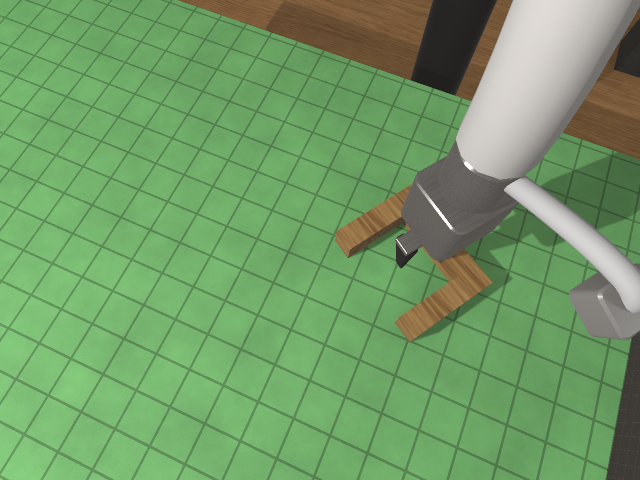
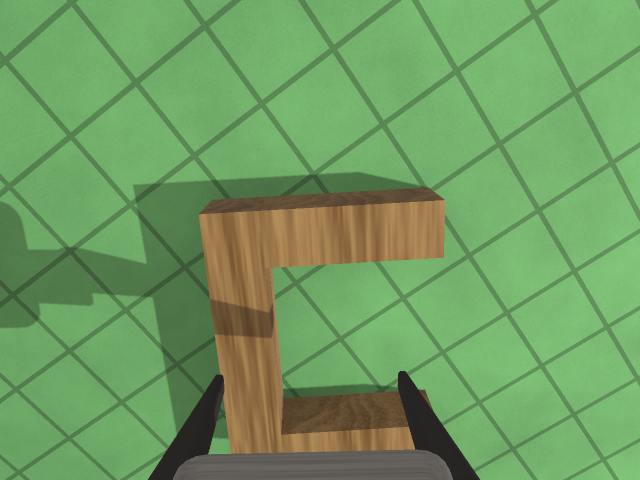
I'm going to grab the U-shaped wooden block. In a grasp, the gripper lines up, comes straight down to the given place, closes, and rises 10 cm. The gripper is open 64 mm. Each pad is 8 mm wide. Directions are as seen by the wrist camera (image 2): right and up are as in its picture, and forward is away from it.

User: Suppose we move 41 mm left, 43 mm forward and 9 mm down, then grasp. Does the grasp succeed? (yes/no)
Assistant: yes

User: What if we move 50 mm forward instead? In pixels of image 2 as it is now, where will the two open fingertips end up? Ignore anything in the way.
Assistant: [245, 350] and [380, 347]

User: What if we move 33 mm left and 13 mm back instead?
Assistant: [118, 394] and [306, 390]

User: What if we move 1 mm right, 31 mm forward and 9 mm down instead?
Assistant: [242, 381] and [389, 378]
